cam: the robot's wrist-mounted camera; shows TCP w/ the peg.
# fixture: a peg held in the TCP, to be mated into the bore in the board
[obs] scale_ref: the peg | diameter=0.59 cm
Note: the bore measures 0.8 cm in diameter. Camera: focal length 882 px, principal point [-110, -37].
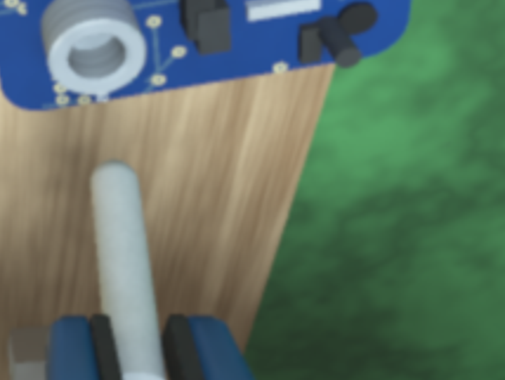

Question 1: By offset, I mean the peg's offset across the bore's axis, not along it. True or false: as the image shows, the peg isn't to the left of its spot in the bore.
False
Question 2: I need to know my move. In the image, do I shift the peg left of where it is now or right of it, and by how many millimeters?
Right of it, 2 mm
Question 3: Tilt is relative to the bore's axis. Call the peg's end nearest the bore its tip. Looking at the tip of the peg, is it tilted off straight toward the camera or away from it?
Toward
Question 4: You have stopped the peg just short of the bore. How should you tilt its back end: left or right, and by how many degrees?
Right, 8°
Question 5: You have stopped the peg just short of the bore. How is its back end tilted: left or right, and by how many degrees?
Left, 8°
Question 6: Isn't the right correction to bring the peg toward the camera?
Yes
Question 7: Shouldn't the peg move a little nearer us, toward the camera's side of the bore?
Yes
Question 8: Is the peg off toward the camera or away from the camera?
away from the camera
